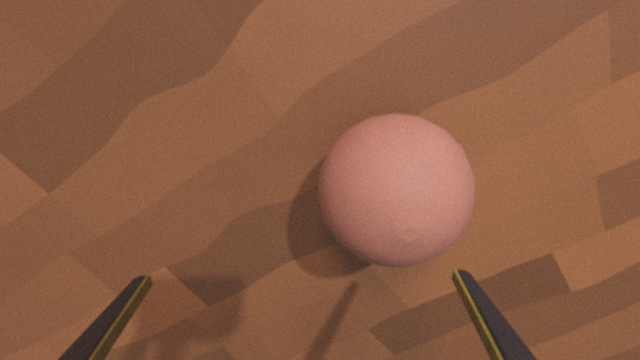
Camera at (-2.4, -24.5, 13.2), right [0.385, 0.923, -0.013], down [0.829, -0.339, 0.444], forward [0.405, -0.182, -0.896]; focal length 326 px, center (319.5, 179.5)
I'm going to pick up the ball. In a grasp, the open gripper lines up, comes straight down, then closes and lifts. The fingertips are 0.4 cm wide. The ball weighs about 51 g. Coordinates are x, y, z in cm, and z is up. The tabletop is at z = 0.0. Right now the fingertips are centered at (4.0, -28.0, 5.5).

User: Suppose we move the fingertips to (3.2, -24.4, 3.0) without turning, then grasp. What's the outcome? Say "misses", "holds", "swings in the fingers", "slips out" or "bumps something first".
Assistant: holds
